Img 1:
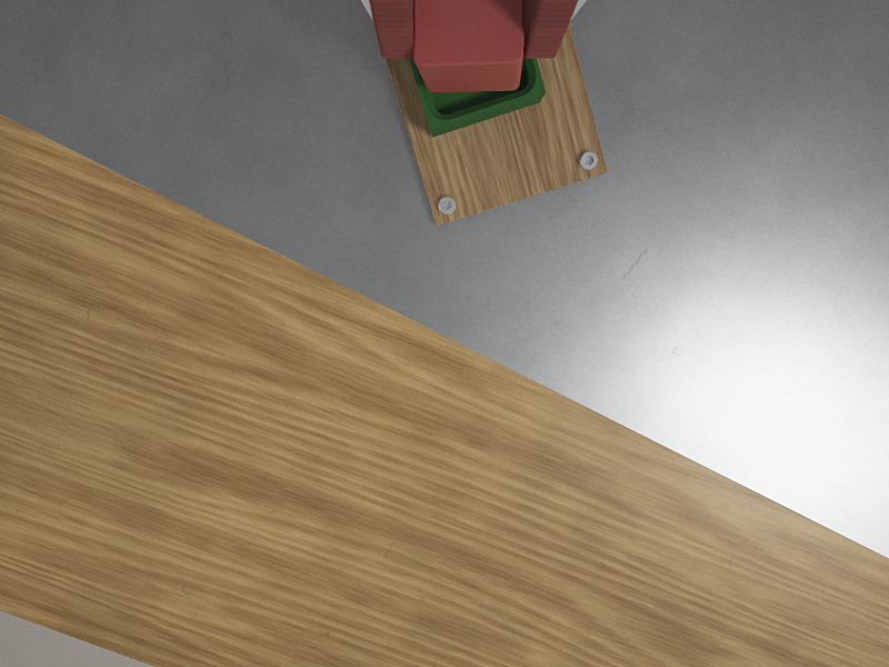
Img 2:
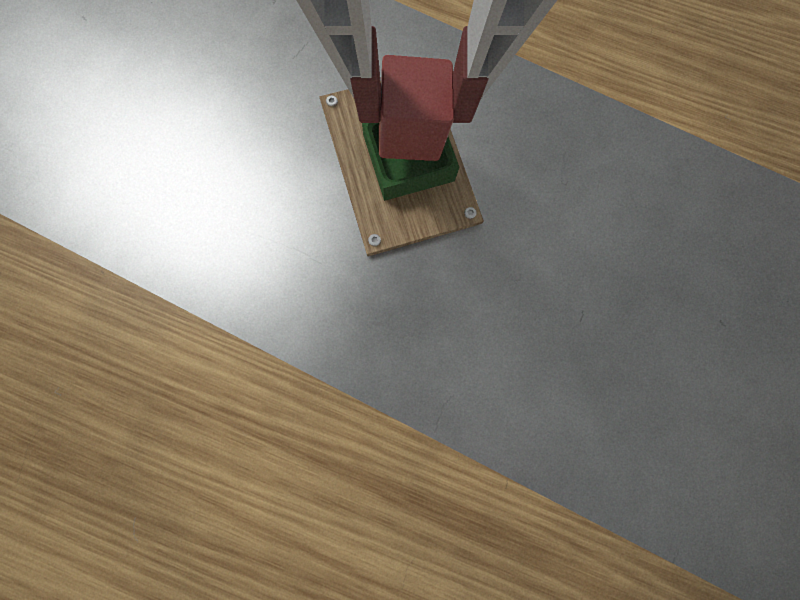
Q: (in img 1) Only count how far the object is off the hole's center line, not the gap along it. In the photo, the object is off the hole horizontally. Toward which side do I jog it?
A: The left side

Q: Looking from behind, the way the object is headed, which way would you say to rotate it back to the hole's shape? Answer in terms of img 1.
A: Counterclockwise.

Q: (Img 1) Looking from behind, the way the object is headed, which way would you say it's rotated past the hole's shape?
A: Clockwise.

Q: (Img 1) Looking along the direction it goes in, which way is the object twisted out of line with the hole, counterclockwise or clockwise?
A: It's twisted 17° clockwise out of line.

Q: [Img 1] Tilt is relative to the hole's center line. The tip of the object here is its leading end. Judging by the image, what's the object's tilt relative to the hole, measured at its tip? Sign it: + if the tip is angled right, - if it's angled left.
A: 4°

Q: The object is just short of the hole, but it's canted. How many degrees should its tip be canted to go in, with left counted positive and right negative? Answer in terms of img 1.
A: +4°

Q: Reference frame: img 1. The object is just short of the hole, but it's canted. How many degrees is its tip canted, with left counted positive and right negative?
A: -4°
